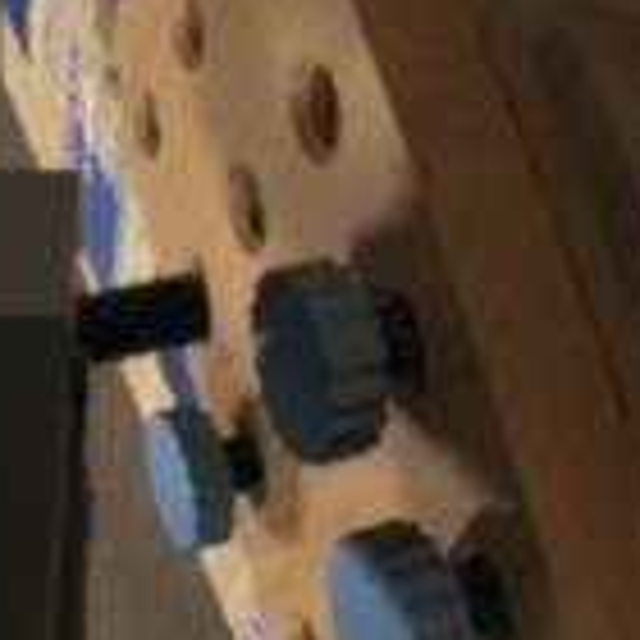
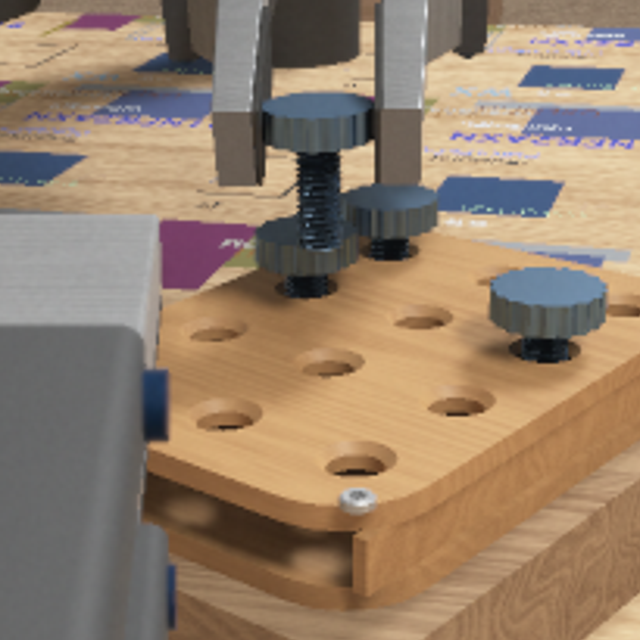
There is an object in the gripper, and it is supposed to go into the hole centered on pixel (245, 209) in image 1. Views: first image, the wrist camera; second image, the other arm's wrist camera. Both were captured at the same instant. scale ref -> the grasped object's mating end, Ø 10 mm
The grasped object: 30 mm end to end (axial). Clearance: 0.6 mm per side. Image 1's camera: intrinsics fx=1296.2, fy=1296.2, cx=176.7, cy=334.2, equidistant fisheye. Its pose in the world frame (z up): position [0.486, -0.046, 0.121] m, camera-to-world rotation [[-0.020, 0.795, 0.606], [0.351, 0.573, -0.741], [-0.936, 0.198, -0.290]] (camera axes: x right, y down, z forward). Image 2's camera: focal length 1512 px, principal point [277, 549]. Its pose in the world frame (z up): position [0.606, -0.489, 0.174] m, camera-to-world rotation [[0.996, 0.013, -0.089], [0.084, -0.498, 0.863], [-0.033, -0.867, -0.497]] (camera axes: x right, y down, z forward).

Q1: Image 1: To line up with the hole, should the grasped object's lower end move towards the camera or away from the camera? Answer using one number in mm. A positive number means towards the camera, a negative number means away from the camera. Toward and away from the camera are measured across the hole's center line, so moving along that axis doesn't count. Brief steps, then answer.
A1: Image 1: tip at [199, 307], hole at [245, 209]
Image 2: tip at [320, 245], hole at [328, 362]
Let g be the gap along the axis, d the offset away from image 1's camera, and s the offset downward in image 1
s ≈ 12.2 mm
In image 1 it looks 8.1 mm out along the axis: 0.93 g + 0.36 d - 0.01 s = 8.1
In image 2 it looks 25.2 mm out along the axis: 0.92 g - 0.33 d + 0.21 s = 25.2
Solving: g = 17.0 mm, d = -21.1 mm
So: -21.1
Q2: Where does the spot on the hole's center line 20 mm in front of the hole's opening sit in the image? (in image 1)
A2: [118, 232]
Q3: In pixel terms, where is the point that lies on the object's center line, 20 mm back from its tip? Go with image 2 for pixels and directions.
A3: [318, 154]
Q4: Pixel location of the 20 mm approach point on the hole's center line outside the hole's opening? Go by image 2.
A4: [326, 270]
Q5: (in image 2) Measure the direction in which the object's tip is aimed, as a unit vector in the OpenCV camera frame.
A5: [0.03, 0.87, 0.50]
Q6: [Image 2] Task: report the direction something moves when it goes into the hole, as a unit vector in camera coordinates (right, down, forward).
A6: [0.03, 0.87, 0.50]
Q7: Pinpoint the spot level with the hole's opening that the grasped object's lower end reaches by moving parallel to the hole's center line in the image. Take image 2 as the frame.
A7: [321, 319]
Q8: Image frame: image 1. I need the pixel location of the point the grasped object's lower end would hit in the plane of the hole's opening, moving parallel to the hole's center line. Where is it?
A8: [318, 283]
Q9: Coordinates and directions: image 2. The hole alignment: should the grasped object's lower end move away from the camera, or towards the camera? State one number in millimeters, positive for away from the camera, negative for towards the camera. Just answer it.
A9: -24.7
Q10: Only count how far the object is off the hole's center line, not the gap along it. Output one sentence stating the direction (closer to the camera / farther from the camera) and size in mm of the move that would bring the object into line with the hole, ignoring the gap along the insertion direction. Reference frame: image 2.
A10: Move it 24.7 mm closer to the camera.
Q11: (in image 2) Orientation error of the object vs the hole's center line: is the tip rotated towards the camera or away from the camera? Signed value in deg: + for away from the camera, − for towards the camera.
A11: 0
